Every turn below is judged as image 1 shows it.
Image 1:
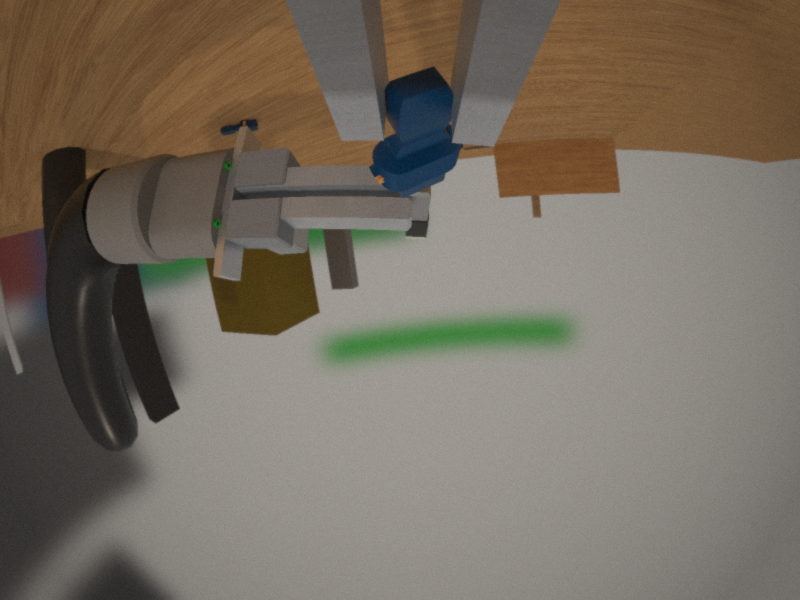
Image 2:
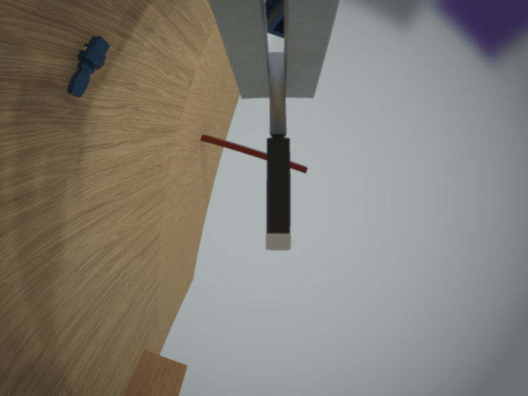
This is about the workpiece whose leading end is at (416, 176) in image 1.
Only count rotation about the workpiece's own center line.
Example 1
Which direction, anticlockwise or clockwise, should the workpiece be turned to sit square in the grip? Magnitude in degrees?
clockwise, 29°
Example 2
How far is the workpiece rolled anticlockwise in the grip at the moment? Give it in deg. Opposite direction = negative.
+29
